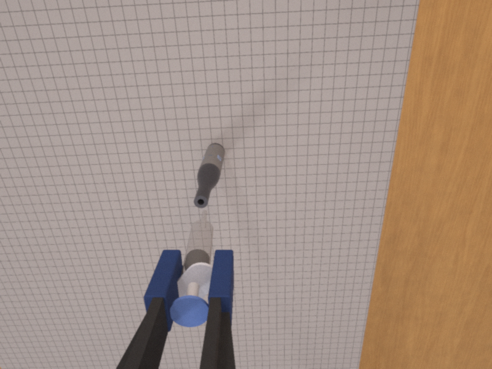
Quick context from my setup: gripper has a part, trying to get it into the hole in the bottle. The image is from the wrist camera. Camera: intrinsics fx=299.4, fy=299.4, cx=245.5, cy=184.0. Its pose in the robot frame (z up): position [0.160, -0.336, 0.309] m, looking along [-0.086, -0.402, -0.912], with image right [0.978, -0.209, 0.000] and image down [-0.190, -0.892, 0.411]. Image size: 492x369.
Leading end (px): (204, 211)
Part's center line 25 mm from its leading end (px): (201, 232)
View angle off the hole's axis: 28.8°
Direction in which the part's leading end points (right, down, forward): [-0.05, -0.41, 0.91]
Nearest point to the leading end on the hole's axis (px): (197, 213)
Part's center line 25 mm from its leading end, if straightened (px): (199, 232)
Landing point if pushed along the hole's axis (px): (207, 200)
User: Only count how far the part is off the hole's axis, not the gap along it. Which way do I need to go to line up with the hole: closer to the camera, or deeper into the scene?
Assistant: Deeper into the scene.
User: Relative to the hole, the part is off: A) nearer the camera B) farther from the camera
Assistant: A
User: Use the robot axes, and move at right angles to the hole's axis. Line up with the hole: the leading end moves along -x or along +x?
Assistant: -x
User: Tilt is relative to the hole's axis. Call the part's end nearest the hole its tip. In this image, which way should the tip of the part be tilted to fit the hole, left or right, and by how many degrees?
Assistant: Right, 2.9 degrees
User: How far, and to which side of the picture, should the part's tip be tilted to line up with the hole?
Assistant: 2.9° to the right
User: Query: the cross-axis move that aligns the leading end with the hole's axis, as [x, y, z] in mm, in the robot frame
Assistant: [-5.2, -0.3, 0.0]
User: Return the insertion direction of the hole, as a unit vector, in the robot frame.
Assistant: [0.00, 0.00, -1.00]
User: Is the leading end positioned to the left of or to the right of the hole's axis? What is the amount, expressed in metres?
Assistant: 0.004 m right
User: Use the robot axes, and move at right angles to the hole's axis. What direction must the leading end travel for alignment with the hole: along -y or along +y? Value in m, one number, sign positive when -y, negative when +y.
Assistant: 0.000
